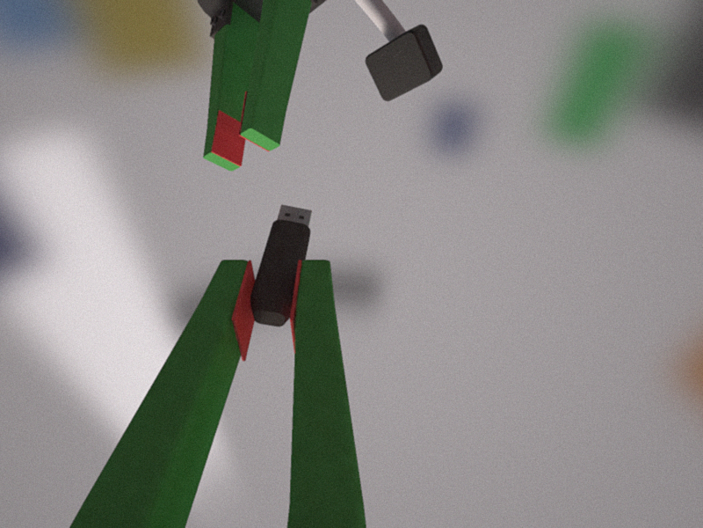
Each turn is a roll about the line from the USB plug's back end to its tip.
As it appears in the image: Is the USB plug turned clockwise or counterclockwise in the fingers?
Clockwise

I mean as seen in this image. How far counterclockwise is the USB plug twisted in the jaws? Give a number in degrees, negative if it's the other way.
-11.1

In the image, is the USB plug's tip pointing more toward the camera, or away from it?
Away

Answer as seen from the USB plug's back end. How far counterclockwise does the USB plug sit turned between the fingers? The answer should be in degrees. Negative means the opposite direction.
-11.1

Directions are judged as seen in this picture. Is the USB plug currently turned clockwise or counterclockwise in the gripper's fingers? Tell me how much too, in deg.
Clockwise, 11.1 degrees
